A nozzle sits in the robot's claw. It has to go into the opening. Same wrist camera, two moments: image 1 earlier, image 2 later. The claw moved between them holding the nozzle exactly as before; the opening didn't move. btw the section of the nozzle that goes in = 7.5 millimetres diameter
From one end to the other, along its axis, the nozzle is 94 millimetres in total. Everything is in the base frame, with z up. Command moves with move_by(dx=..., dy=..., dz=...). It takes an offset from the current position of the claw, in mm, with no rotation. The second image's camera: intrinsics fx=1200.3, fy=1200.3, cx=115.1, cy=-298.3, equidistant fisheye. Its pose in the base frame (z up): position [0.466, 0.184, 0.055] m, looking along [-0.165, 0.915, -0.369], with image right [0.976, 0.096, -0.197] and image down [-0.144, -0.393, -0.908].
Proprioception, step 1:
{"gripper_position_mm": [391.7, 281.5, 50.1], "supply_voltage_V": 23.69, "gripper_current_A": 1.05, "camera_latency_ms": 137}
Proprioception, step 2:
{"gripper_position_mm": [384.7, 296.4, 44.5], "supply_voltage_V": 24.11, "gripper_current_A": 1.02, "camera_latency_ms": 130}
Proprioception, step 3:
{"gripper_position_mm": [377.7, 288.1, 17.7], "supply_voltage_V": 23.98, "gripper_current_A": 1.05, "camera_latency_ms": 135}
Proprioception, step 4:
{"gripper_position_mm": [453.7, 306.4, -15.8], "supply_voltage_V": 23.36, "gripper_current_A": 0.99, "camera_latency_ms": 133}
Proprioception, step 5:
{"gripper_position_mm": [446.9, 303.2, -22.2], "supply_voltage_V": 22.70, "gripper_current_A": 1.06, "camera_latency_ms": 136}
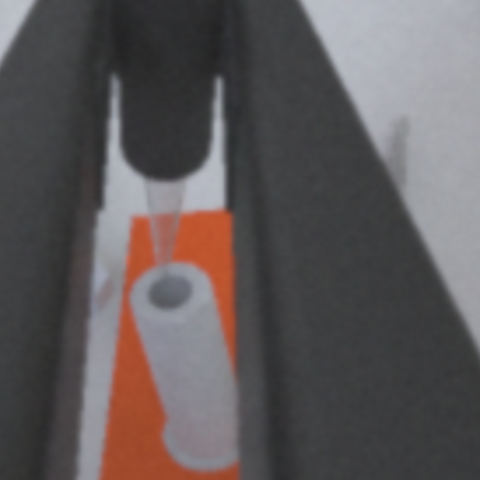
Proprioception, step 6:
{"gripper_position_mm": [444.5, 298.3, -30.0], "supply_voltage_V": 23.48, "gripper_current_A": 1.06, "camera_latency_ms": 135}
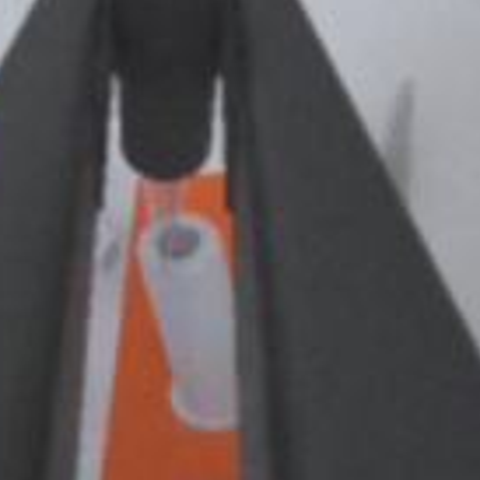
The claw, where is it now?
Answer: [444.5, 298.3, -30.0]
